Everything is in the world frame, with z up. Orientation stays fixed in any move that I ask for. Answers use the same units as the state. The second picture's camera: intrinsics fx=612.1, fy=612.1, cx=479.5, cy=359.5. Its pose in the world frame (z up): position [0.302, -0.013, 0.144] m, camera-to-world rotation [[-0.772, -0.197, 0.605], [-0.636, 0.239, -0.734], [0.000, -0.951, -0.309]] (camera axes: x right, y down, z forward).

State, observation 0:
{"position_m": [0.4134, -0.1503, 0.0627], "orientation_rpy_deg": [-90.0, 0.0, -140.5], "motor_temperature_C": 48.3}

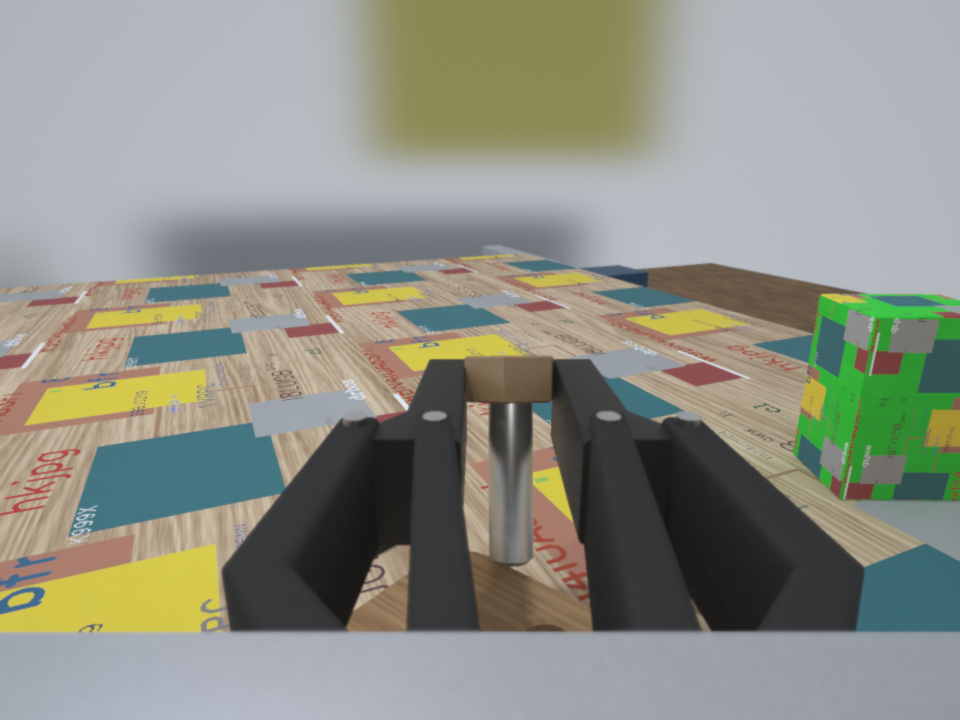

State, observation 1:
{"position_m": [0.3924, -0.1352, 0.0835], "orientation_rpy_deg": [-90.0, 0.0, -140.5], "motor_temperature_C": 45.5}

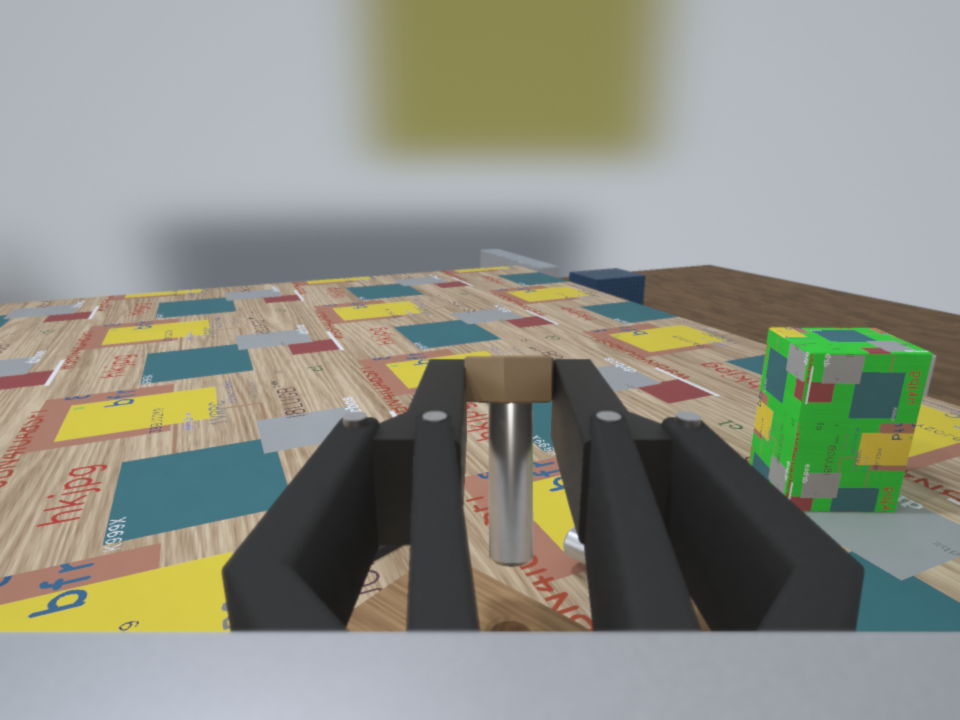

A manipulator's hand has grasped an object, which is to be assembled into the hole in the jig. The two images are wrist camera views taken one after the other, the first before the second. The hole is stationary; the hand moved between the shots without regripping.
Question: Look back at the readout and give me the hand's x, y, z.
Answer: [0.3924, -0.1352, 0.0835]

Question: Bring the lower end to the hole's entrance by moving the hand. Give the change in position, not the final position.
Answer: [-0.0006, 0.0004, -0.0223]
